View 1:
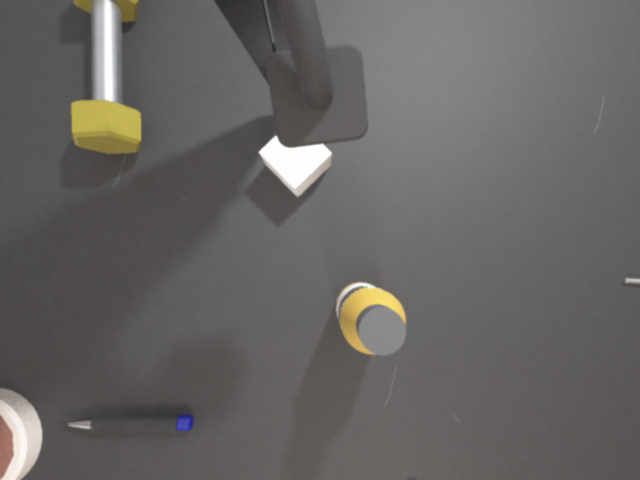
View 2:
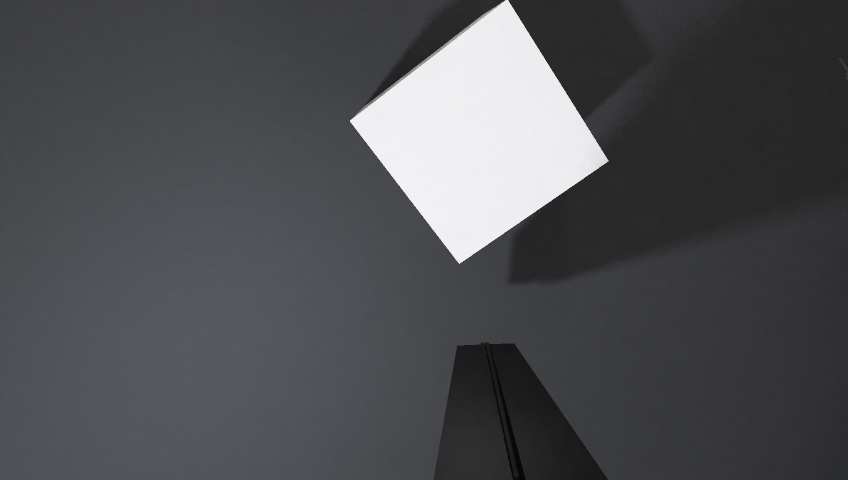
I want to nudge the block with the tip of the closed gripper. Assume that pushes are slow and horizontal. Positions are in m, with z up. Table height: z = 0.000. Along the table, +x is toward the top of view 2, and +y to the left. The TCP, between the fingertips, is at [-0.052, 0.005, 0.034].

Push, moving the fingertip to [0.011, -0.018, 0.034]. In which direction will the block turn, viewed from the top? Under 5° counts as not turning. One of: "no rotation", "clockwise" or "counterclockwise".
counterclockwise

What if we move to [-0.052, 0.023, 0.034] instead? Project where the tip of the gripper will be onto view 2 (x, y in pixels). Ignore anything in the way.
[419, 362]

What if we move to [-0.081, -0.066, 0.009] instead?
[678, 395]
